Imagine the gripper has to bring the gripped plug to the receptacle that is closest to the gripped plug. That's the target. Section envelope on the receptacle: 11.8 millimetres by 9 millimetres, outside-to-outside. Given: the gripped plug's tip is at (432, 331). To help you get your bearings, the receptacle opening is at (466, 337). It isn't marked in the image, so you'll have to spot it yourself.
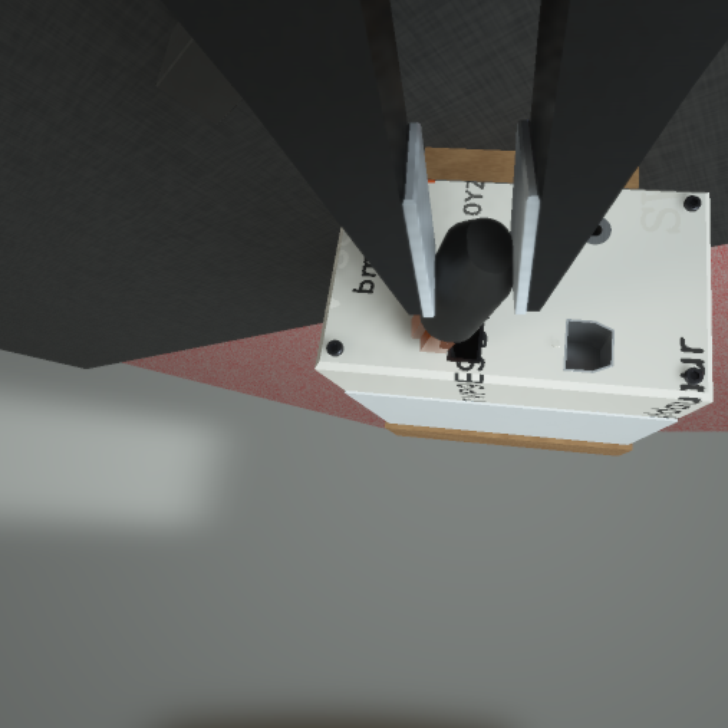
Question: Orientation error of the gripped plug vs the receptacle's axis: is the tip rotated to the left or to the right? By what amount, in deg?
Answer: 21.8 degrees left
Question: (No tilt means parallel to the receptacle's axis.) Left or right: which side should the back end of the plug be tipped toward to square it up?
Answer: Left
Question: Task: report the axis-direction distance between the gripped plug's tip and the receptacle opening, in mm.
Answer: 3.2
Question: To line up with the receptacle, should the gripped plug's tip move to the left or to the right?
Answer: right
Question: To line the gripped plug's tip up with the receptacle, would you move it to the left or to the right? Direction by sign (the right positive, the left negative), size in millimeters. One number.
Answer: 7.8
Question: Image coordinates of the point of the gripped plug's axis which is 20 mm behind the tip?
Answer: (454, 298)
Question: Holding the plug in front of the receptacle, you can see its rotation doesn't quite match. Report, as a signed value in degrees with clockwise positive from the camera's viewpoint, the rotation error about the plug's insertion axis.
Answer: -7.5 degrees
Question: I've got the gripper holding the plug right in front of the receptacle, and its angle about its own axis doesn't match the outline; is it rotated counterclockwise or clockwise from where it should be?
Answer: It's rotated 7.5° counterclockwise from where it should be.
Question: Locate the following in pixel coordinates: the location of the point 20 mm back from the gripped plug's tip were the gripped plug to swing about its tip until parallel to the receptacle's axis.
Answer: (418, 298)
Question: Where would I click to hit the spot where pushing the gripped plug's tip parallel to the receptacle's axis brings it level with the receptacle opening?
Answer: (434, 335)
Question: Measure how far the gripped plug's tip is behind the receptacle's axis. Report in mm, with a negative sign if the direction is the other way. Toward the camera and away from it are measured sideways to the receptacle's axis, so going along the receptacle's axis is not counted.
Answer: 3.1
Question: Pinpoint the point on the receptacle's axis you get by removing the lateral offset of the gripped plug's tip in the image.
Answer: (465, 332)
